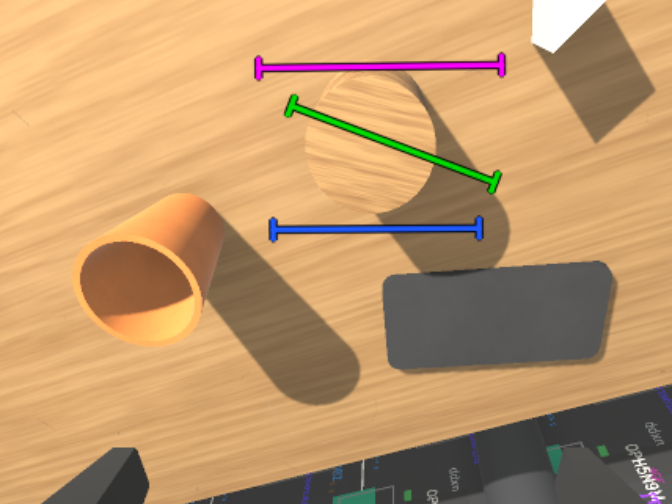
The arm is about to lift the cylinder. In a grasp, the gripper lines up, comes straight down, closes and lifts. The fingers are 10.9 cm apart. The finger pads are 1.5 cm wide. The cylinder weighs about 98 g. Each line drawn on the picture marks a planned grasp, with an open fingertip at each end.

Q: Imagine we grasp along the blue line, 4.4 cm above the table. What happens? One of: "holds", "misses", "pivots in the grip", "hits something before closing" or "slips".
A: misses
